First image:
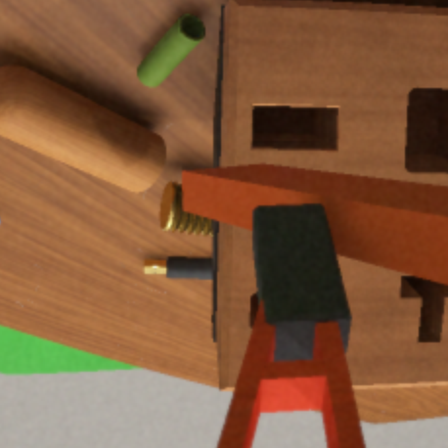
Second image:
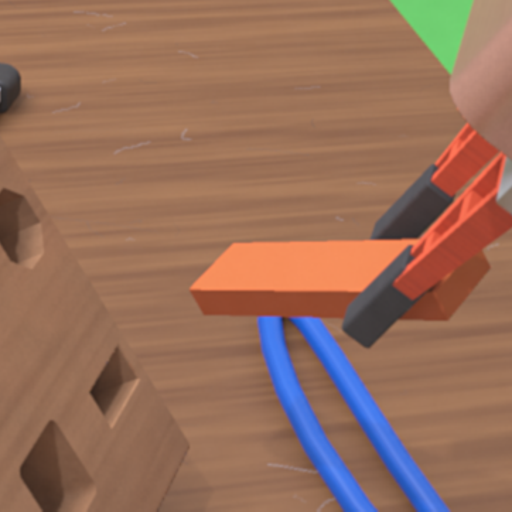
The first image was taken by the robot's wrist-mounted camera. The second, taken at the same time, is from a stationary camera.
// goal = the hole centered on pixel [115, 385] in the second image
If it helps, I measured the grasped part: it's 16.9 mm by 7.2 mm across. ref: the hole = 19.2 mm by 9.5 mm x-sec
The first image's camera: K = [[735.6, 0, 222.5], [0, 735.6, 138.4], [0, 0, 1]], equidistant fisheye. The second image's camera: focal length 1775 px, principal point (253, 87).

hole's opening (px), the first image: (295, 127)
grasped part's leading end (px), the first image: (223, 186)
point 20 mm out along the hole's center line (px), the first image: (309, 137)
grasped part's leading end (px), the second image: (217, 278)
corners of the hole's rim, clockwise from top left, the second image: (118, 345), (139, 378), (111, 426), (90, 392)
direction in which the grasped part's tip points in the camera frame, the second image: [-0.68, 0.08, 0.73]
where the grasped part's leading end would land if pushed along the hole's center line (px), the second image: (120, 314)
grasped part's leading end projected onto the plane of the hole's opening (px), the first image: (218, 165)
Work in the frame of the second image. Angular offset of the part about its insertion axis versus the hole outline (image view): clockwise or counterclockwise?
counterclockwise
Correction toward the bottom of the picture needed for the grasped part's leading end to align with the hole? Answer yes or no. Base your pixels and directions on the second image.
yes
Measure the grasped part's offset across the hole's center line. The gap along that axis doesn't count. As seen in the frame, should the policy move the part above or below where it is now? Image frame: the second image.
Below
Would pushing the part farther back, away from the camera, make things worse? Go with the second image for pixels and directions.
Yes
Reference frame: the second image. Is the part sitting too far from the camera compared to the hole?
Yes
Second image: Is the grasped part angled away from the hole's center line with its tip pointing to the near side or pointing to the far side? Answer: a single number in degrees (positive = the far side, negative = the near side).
22
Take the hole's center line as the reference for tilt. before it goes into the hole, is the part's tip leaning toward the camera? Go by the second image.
no
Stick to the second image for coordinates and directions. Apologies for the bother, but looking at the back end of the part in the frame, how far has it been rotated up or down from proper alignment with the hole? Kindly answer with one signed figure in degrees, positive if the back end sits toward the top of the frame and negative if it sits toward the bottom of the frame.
-14°
